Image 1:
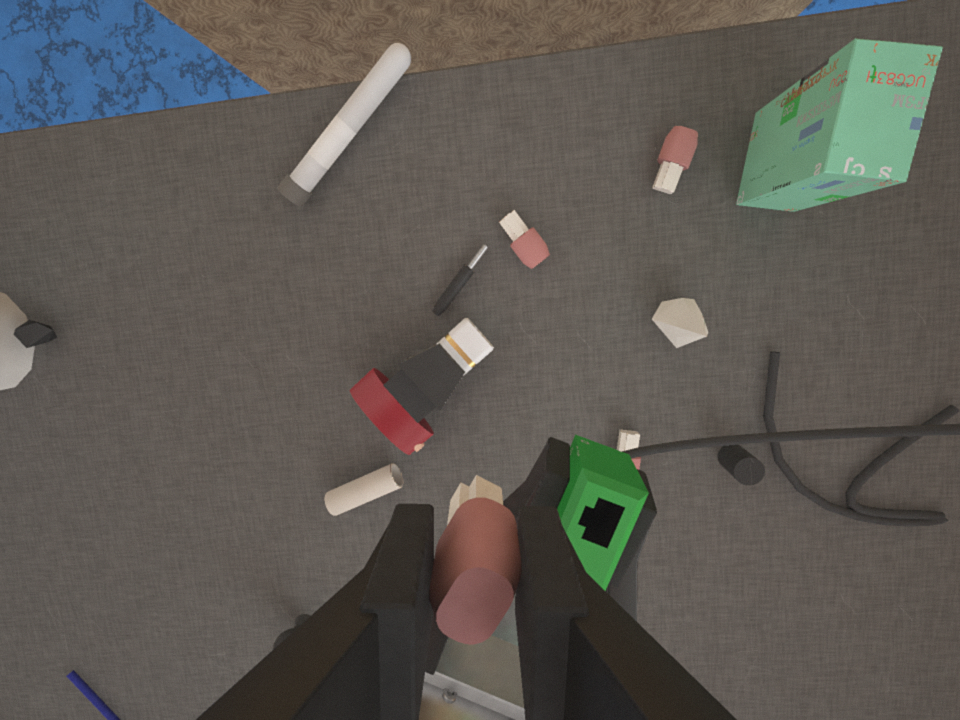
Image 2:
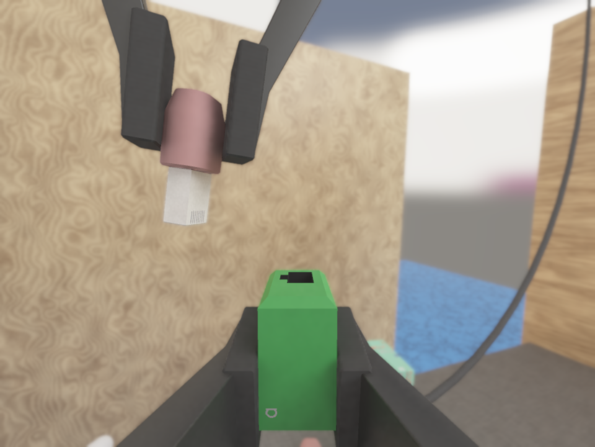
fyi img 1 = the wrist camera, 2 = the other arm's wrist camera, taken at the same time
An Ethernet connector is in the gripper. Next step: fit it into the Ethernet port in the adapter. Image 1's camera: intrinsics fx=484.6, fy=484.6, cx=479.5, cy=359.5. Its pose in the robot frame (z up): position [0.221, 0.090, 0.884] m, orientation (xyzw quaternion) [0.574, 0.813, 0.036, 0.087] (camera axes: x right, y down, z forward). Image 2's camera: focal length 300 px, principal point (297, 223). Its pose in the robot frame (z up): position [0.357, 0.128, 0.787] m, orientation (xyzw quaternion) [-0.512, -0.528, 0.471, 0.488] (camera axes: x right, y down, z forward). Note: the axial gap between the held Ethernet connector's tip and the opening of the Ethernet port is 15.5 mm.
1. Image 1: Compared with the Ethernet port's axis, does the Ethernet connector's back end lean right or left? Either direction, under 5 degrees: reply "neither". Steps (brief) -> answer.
Leading end at (476, 501)
30 mm back along its center line: (475, 587)
If it were straight, that would be at (452, 578)
The difference has a component of 22.3 px right
At about 5.84 px/mm, that's 22.3 / 5.84 = 3.8 mm
Its back end leans asin(3.8 / 30) = 7° that way, so its leading end points left
Final answer: Right
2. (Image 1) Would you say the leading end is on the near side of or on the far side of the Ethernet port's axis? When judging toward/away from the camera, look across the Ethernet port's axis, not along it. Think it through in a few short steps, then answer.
Image 1: leading end at (476, 501), Ethernet port at (603, 523)
Image 2: leading end at (186, 223), Ethernet port at (300, 277)
Let g be the gap along the axis, d the offset away from image 1's camera, and s the offset to the right in image 1
s ≈ -30.4 mm
In image 1 it looks -9.4 mm out along the axis: 0.46 g + 0.86 d + 0.22 s = -9.4
In image 2 it looks 15.0 mm out along the axis: 0.97 g - 0.24 d + 0.09 s = 15.0
Solving: g = 15.5 mm, d = -11.4 mm
Final answer: Near side
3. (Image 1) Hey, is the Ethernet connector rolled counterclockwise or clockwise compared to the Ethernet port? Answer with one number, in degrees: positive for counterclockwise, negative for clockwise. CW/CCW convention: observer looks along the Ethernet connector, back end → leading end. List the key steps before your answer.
Across its leading end, its midline runs from (459, 492) to (493, 510)
Matched to the Ethernet port, that would run from (458, 495) to (494, 507)
So it's rolled about 10° clockwise
Final answer: -10
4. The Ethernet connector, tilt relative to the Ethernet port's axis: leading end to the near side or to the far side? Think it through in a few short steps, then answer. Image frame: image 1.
Leading end at (476, 501)
30 mm back along its center line: (475, 587)
If it were straight, that would be at (452, 578)
The difference has a component of 8.5 px to the far side
At about 5.44 px/mm, that's 8.5 / 5.44 = 1.6 mm
Its back end leans asin(1.6 / 30) = 3° that way, so its leading end points to the near side
Final answer: Near side
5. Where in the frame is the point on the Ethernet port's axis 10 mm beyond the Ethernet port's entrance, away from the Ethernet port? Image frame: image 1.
(607, 543)
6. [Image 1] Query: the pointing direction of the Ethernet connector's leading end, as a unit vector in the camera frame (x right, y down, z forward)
[0.00, -0.20, 0.98]
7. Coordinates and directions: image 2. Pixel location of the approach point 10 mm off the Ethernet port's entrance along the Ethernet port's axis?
(300, 242)
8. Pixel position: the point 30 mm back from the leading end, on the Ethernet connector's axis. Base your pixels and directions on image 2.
(197, 115)
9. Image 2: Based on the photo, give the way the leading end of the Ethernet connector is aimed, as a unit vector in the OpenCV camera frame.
[-0.14, 0.99, 0.09]
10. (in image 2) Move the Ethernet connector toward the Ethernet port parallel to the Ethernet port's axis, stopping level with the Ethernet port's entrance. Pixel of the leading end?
(187, 276)
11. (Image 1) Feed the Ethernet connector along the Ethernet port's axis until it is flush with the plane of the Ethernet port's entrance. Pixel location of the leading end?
(484, 475)
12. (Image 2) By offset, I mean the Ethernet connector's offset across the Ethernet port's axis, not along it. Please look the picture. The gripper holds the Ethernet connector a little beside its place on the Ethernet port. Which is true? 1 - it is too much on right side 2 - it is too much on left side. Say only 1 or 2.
2
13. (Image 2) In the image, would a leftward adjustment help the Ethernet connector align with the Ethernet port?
No
